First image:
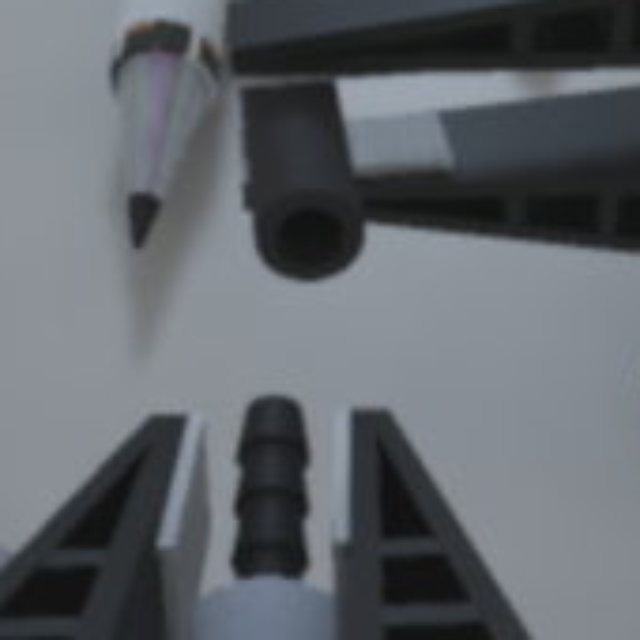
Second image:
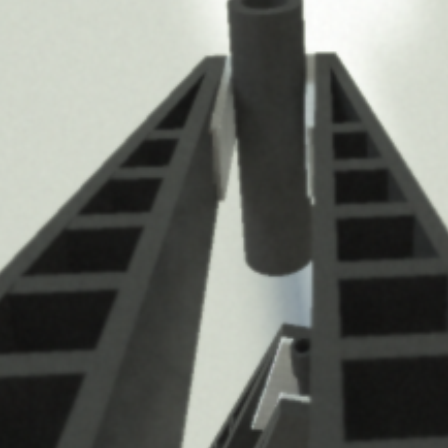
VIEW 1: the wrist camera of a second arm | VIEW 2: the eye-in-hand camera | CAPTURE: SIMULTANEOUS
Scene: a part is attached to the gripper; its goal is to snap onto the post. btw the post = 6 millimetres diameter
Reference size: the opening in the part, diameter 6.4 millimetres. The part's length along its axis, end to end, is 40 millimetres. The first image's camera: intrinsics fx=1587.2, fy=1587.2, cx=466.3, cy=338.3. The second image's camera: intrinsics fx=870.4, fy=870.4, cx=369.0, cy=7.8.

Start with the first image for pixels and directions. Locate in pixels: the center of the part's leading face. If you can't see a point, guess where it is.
x=310, y=238

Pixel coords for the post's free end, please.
x=274, y=413

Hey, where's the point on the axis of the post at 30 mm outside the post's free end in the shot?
x=281, y=167

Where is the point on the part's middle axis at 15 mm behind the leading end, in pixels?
x=297, y=153

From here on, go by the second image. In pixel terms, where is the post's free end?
x=303, y=345

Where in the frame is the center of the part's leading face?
x=279, y=256

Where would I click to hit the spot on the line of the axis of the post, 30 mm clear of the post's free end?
x=260, y=199

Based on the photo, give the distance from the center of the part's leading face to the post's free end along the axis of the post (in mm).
21.3

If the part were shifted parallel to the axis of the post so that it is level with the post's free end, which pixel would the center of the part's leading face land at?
x=309, y=357

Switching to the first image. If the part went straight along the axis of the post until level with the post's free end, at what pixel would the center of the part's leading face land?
x=308, y=419

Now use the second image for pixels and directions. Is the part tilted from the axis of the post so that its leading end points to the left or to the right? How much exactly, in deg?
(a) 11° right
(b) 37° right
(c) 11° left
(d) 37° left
c

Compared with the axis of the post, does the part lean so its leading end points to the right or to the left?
Left

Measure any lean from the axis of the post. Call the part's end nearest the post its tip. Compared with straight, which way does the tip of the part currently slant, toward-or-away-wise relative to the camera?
Toward the camera

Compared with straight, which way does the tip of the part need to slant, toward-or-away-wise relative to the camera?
Away from the camera

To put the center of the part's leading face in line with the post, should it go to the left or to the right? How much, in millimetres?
0.3 mm left

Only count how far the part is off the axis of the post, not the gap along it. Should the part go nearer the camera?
No

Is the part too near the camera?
Yes
